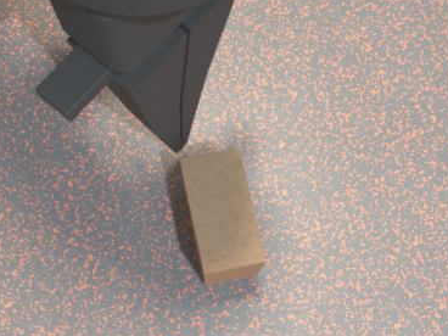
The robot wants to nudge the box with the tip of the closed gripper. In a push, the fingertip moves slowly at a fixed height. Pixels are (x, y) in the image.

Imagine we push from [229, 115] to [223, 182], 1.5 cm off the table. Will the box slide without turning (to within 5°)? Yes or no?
Yes
